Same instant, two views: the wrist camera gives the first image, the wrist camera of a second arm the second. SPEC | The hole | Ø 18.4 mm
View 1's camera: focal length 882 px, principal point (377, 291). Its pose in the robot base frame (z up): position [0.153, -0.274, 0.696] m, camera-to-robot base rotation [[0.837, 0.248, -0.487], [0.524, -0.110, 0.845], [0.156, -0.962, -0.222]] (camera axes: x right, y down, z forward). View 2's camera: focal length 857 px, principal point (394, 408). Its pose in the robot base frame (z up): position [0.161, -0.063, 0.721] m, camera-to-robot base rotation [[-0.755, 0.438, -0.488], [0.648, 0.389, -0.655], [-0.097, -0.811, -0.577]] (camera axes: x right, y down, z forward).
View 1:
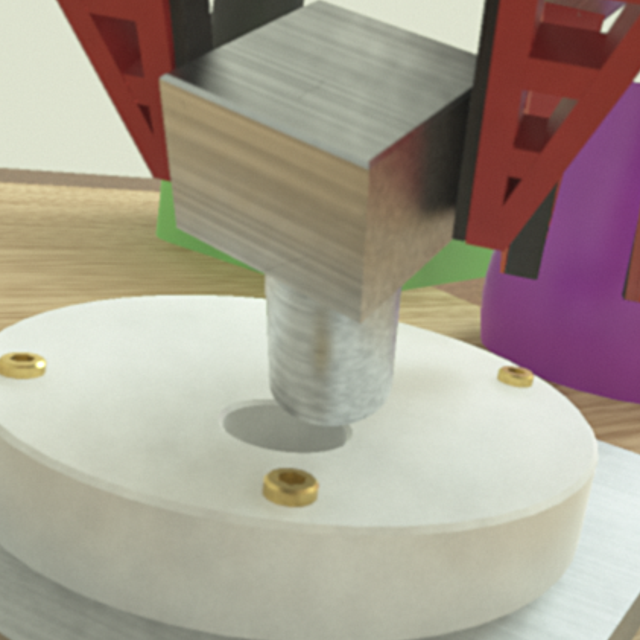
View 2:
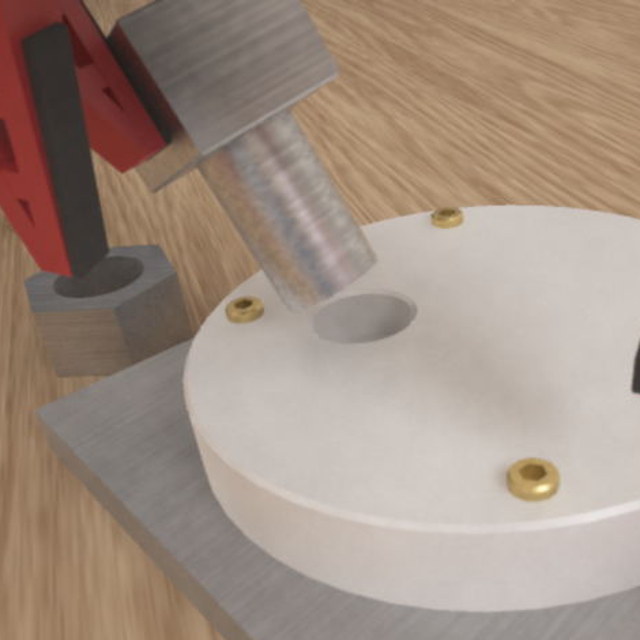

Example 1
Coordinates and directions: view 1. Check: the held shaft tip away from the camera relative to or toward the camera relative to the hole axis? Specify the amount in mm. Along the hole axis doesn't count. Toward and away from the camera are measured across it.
2.3 mm toward
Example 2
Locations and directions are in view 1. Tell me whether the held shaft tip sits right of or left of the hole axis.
right
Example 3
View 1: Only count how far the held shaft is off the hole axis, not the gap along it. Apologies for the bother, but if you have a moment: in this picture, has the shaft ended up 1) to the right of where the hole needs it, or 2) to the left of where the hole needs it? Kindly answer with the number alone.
1
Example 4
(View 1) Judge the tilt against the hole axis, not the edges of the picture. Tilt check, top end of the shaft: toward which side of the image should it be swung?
Right
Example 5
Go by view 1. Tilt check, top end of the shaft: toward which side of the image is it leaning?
Left
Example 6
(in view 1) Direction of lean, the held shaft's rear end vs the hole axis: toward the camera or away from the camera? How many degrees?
28° toward
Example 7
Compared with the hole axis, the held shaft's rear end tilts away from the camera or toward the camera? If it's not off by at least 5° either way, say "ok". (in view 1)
toward
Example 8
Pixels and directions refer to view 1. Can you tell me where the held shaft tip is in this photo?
(330, 378)
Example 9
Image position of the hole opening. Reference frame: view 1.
(286, 424)
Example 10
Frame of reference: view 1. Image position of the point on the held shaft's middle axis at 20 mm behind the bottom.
(334, 269)
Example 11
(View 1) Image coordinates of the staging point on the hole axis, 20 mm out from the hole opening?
(304, 292)
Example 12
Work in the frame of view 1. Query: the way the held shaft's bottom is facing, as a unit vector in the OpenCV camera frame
[-0.05, 0.76, 0.65]
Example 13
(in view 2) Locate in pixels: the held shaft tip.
(333, 284)
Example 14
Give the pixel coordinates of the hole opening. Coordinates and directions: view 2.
(362, 314)
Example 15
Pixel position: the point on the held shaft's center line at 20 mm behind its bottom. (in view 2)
(268, 179)
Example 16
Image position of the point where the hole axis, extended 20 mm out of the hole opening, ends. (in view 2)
(347, 209)
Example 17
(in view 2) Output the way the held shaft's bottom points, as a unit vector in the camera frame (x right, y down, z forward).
[0.50, 0.81, 0.31]
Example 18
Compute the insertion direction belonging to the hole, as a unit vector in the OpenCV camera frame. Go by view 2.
[0.10, 0.81, 0.58]
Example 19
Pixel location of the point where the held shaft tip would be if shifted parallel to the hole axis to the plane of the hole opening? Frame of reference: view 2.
(340, 329)
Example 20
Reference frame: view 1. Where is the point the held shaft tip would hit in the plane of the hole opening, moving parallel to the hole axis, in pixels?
(322, 435)
